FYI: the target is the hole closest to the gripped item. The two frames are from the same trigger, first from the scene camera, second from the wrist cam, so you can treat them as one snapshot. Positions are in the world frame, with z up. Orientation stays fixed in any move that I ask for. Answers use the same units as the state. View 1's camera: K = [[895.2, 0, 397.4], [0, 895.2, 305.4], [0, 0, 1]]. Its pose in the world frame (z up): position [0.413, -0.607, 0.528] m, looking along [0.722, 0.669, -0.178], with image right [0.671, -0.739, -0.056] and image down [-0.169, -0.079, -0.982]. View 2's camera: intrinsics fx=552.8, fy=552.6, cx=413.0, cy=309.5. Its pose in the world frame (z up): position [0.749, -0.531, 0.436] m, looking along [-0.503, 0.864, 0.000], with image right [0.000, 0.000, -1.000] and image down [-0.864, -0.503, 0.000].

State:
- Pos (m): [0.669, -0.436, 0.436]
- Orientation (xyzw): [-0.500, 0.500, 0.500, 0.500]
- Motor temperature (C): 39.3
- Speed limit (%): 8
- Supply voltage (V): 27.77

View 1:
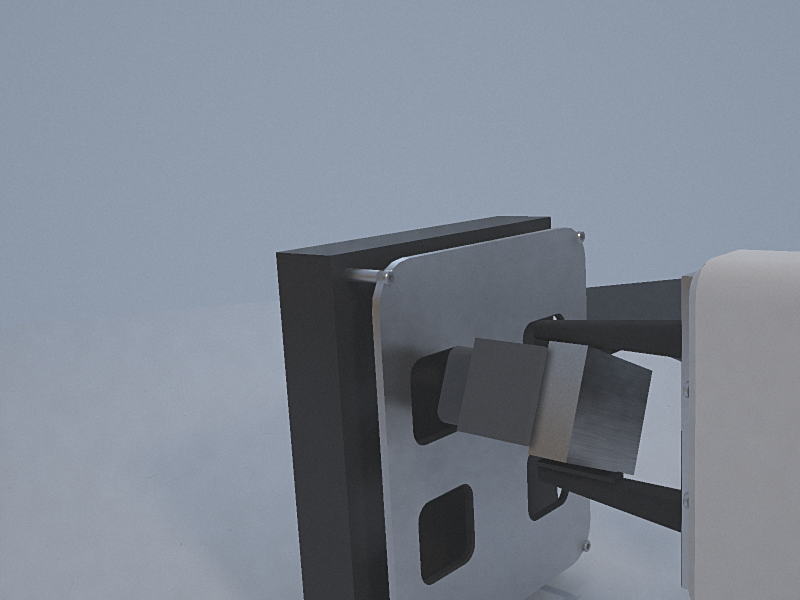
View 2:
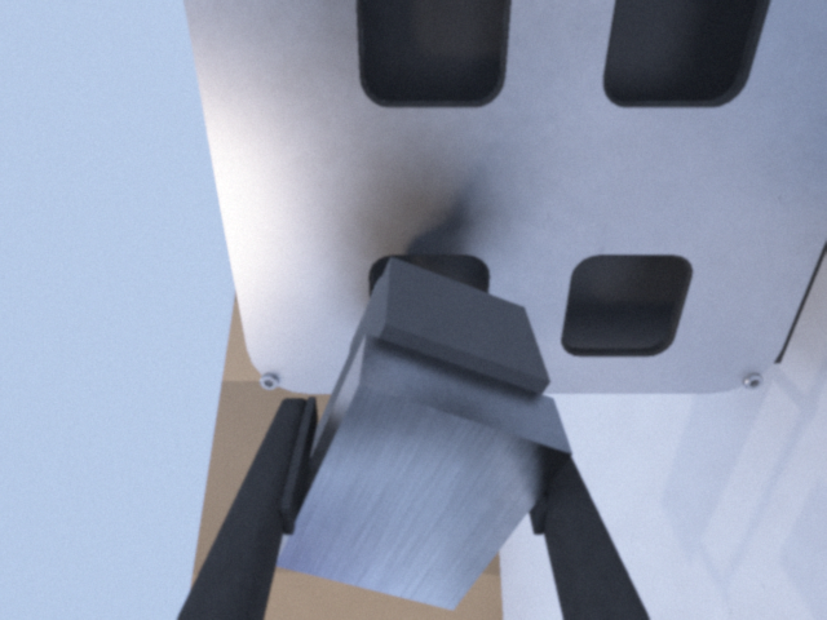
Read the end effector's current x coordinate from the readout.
0.669 m

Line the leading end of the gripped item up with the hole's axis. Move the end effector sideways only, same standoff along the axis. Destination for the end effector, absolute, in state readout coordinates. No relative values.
[0.669, -0.436, 0.431]
